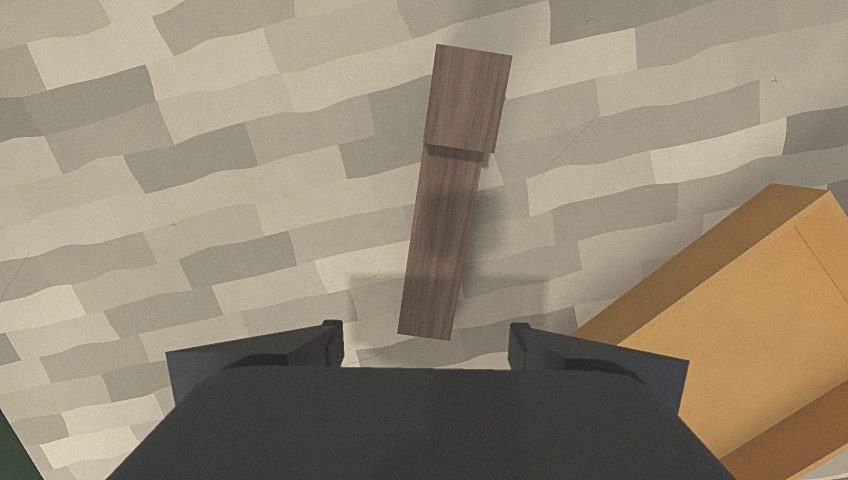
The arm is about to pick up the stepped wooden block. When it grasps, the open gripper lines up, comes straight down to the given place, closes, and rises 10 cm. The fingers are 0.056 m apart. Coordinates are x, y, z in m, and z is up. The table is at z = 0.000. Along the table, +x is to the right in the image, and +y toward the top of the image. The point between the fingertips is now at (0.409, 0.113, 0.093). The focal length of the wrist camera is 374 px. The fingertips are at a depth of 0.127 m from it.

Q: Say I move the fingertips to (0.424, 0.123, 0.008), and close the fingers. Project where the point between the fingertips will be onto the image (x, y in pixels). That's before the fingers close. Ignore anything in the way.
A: (454, 244)

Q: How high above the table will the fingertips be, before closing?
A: 0.008 m

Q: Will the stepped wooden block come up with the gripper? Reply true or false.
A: true

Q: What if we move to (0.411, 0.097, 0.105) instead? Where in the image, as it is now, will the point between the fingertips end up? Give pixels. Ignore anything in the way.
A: (430, 405)

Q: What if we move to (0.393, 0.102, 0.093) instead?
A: (379, 366)
